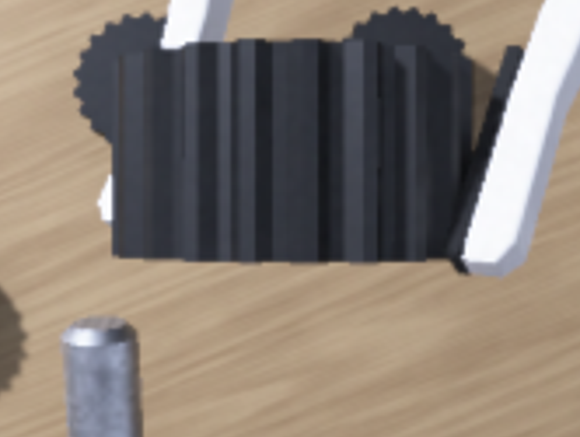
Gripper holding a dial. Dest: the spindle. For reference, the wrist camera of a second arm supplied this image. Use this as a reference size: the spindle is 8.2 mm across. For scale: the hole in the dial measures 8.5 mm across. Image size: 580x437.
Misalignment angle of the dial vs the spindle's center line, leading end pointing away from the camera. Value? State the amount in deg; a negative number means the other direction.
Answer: -11
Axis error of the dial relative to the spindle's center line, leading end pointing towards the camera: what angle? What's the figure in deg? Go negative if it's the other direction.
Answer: 11
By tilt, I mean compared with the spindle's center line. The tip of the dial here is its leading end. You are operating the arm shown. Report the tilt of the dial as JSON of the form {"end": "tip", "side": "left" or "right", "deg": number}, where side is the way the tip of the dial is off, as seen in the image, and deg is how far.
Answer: {"end": "tip", "side": "left", "deg": 2}
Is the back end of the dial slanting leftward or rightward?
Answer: It slants rightward.
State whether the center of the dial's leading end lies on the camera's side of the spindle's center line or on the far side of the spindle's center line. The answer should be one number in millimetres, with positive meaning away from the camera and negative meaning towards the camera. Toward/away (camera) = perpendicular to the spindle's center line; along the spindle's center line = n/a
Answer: -6
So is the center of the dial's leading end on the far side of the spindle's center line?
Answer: No
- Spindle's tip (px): (98, 323)
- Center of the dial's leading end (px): (293, 255)
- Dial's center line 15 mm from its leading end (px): (293, 104)
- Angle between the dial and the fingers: 31°
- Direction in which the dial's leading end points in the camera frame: [0.00, 1.00, 0.08]
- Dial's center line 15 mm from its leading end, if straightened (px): (291, 104)
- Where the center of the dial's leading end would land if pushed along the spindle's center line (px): (294, 332)
